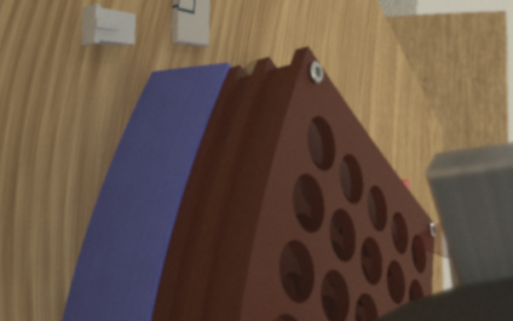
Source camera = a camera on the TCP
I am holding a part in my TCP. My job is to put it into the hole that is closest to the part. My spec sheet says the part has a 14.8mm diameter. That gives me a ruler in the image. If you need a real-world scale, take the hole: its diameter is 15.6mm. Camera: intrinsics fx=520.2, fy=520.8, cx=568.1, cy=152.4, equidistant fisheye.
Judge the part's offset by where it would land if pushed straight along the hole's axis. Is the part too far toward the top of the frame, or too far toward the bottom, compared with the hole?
Too far toward the bottom

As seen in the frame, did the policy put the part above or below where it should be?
Below

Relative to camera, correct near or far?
Near

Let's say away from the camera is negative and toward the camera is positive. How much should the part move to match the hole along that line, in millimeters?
+2.9 mm
